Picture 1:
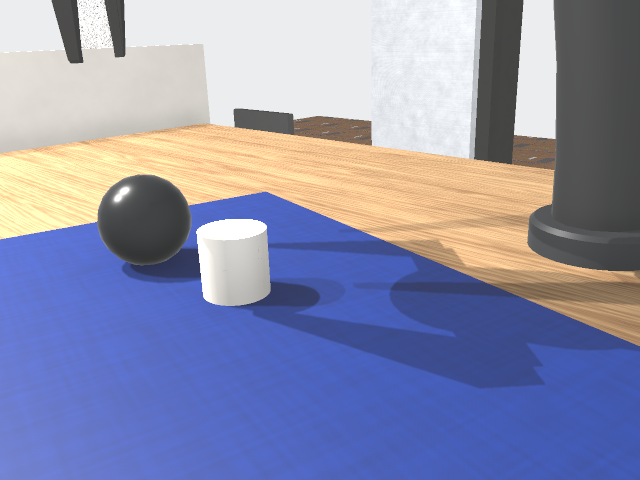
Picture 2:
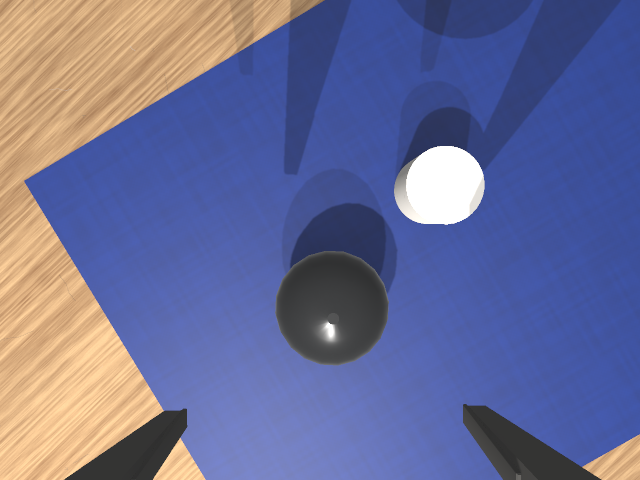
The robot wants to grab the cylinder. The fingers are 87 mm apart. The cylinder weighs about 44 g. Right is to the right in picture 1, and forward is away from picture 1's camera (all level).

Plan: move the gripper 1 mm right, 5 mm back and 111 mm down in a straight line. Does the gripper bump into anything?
No
